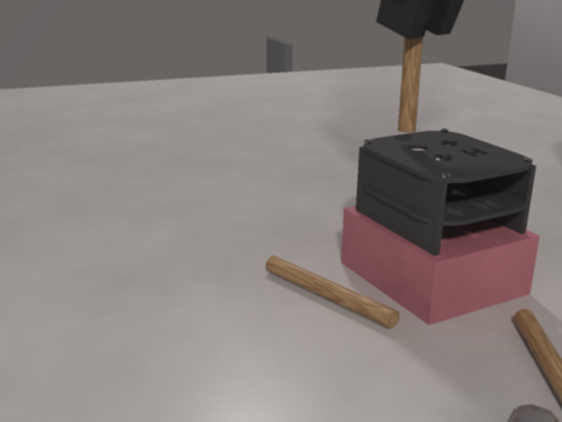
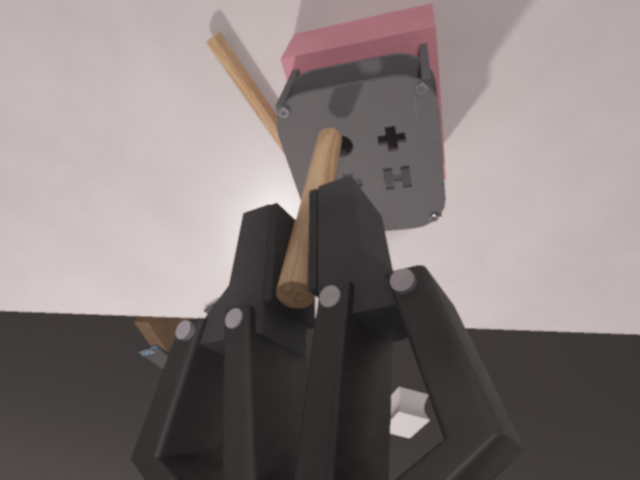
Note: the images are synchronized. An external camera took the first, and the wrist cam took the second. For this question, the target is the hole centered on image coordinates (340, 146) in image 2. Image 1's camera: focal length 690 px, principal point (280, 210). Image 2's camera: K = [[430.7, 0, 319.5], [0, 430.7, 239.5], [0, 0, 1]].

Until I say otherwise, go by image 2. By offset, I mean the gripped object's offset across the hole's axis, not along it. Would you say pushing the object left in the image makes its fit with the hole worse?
Yes
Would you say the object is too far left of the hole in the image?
Yes
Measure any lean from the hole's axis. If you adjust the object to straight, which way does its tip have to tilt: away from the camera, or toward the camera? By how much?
Toward the camera, 4 degrees
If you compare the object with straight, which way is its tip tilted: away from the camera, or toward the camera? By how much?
Away from the camera, 4 degrees
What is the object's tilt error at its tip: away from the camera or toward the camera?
The tip is off by 4° away from the camera.
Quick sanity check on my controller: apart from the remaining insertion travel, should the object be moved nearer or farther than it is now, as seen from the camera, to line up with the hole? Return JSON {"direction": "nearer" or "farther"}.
{"direction": "farther"}
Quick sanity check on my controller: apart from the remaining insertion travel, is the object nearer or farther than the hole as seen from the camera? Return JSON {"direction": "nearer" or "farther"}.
{"direction": "nearer"}
